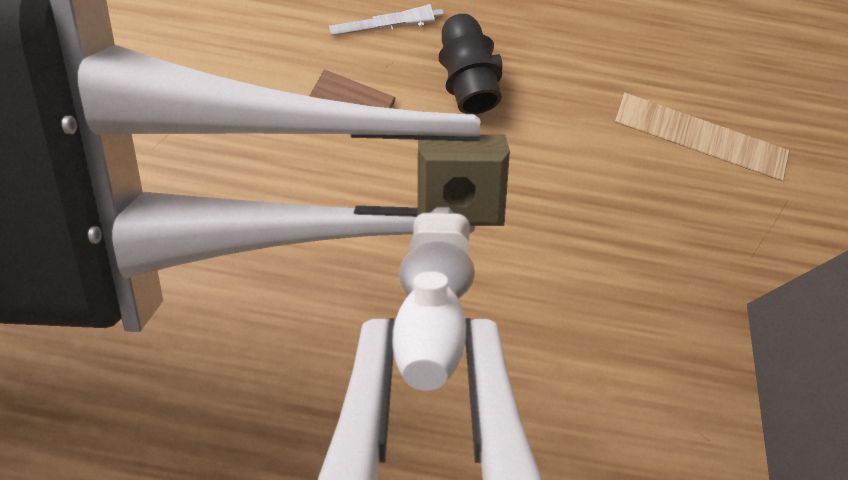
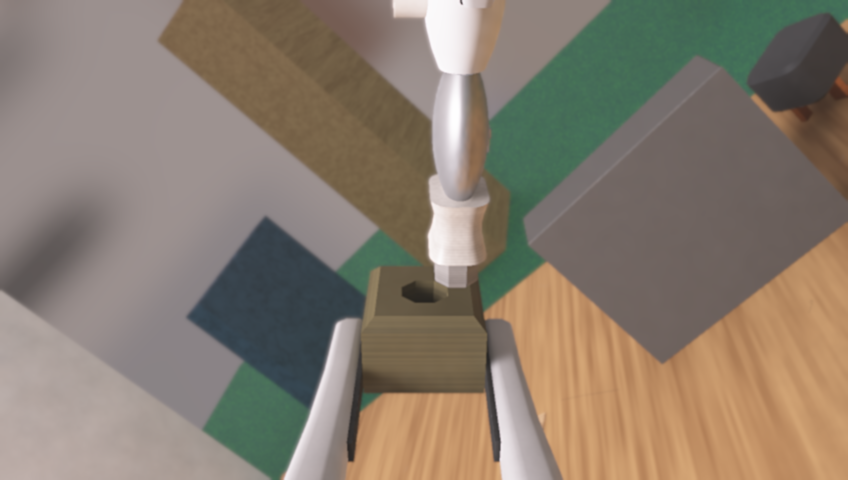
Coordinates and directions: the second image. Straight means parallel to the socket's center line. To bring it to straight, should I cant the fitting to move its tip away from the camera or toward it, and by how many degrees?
Tip toward the camera, 4°
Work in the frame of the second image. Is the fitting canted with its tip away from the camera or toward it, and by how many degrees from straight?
Tip away from the camera, 4°
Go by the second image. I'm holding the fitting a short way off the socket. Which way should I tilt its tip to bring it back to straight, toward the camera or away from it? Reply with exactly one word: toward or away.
toward
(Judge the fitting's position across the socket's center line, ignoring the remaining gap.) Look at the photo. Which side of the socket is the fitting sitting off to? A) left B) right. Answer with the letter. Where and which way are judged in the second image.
B
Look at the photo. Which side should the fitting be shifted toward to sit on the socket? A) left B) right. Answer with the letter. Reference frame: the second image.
A
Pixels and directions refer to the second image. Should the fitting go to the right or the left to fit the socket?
It should go to the left.
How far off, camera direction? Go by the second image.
4.5 mm too close to the camera.
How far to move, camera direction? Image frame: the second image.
4.5 mm away from the camera.
